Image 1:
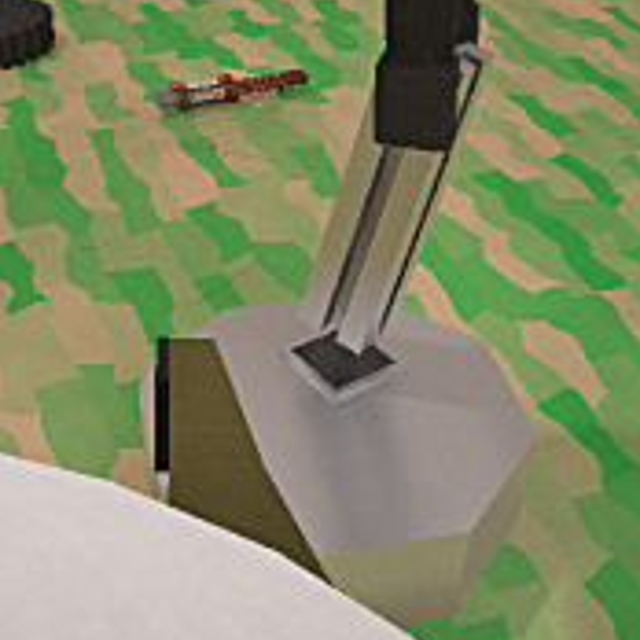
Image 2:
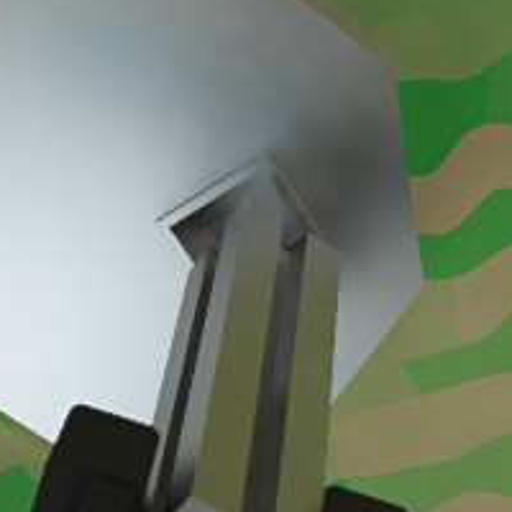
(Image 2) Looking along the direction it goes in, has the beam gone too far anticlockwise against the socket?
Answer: Yes
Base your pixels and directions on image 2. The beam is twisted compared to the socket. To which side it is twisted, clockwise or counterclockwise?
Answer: Counterclockwise
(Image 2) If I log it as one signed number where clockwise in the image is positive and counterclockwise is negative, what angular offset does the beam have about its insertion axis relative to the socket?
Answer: -22°
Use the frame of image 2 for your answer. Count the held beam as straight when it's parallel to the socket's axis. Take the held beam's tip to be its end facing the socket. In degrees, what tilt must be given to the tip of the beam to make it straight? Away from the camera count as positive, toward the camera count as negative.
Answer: +13°
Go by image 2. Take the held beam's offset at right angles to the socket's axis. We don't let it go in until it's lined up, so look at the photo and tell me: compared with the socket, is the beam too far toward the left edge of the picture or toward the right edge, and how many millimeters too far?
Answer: Toward the right edge, 3.0 mm
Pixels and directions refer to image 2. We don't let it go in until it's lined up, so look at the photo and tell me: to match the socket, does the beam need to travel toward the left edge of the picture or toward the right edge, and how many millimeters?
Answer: Toward the left edge, 3.0 mm
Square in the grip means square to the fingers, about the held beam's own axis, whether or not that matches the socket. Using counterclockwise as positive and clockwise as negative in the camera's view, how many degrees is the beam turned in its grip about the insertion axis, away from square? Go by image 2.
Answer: -16°
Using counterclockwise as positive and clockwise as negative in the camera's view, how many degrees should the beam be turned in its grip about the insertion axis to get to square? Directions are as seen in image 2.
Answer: +16°
